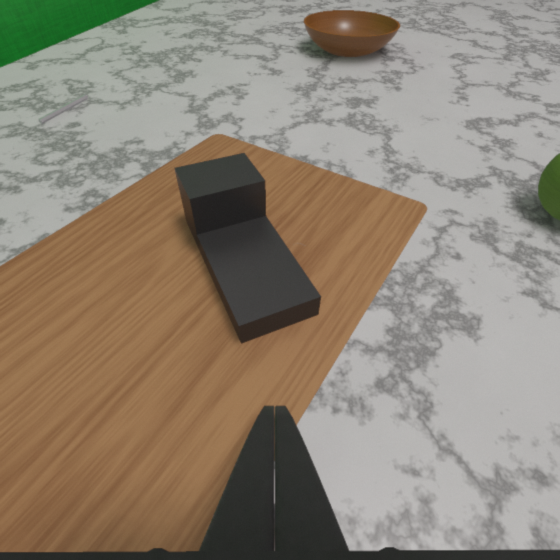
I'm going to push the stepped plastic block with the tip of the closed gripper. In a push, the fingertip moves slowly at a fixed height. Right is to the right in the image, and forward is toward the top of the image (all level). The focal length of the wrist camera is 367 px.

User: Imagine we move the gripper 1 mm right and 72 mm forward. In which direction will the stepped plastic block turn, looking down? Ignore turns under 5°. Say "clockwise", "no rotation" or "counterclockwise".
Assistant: counterclockwise

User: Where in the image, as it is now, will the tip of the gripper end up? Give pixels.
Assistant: [278, 289]

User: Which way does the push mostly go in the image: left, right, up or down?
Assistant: up

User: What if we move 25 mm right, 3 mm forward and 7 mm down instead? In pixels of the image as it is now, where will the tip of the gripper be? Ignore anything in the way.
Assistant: [329, 414]

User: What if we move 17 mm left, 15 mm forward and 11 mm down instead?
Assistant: [240, 393]
